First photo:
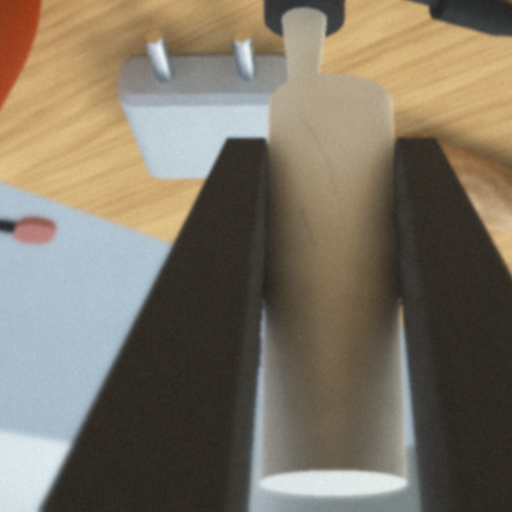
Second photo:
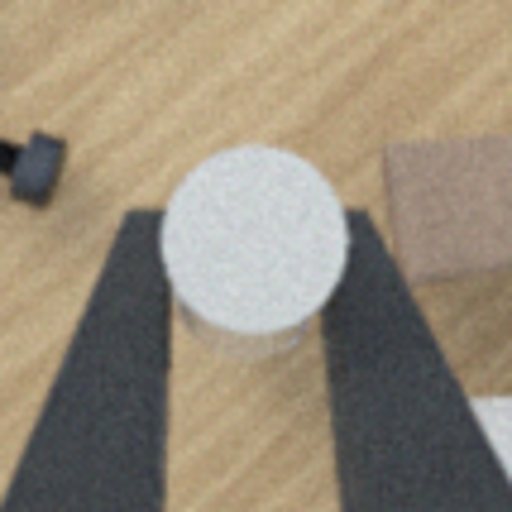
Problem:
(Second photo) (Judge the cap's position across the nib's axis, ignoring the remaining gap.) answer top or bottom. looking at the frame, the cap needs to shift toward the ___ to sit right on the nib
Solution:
top
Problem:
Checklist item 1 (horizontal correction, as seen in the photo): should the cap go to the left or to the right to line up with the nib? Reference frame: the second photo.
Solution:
Right
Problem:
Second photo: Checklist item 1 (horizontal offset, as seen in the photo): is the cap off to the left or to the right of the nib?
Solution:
Left
